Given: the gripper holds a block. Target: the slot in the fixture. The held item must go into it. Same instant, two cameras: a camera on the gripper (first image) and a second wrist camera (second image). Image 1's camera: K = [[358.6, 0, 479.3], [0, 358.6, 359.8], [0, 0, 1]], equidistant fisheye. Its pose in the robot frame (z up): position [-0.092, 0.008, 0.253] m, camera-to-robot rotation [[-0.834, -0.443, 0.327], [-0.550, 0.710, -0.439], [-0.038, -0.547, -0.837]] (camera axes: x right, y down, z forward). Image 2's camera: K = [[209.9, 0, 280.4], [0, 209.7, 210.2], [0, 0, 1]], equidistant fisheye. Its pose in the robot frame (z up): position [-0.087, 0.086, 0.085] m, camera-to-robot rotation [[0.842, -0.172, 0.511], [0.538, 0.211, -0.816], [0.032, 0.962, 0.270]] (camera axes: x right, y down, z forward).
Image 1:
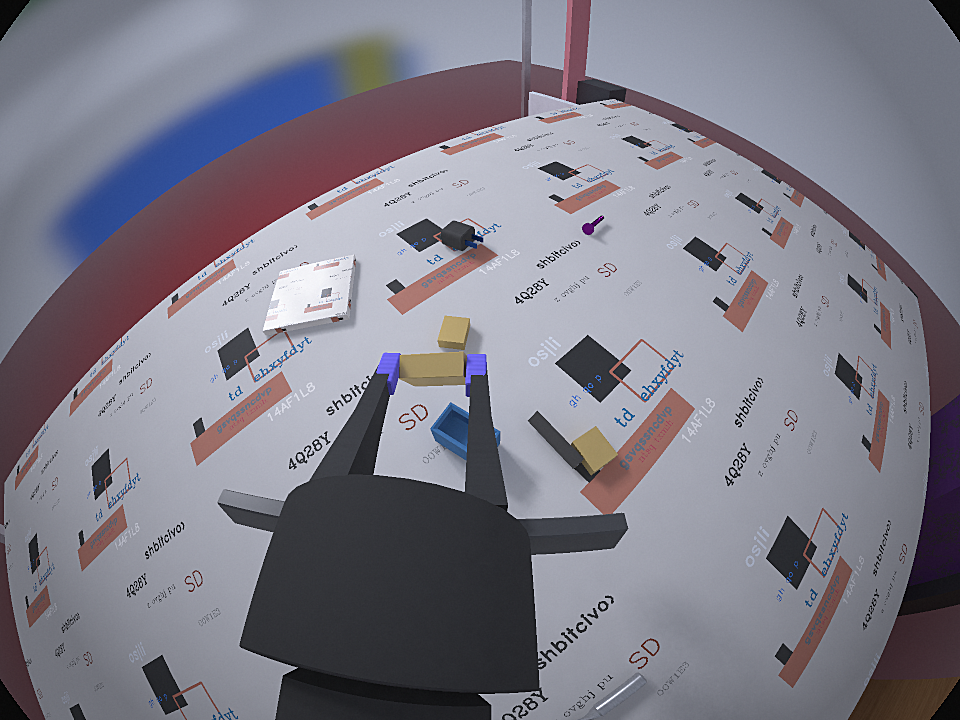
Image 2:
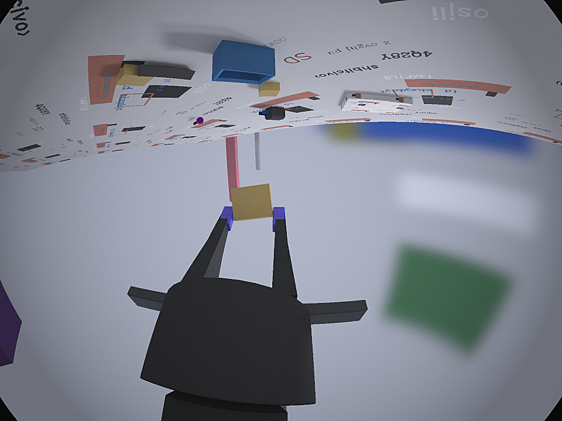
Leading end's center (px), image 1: (443, 375)
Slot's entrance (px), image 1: (465, 430)
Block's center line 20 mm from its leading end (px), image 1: (432, 366)
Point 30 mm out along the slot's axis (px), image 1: (461, 411)
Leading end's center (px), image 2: (250, 187)
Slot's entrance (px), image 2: (243, 77)
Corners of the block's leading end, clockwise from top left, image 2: (230, 188), (269, 183), (270, 186), (234, 191)
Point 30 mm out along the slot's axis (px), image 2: (243, 114)
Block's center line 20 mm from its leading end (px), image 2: (253, 214)
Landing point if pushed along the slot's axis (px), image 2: (246, 74)
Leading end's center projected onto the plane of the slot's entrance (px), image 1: (459, 438)

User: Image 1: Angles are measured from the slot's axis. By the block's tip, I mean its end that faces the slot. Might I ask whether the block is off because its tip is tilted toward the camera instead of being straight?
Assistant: No

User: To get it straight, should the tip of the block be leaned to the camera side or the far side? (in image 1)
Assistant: Lean it 19° to the camera side.

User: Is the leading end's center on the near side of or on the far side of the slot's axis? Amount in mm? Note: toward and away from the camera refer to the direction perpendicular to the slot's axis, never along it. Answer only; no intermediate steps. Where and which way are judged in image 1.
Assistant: Near side, 5 mm

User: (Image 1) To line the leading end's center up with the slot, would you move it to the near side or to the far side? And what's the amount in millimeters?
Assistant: Far side, 5 mm

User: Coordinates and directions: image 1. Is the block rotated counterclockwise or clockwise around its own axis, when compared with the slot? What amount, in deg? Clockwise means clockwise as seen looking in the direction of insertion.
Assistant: Counterclockwise, 33°

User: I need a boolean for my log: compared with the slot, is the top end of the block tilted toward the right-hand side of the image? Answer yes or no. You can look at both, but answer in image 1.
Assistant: no

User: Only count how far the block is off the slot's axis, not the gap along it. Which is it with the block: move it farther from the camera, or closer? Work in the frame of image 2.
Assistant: Move it farther from the camera, 7 mm.

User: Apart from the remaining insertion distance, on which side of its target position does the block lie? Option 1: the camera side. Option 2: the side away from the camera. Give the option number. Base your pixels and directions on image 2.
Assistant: 1
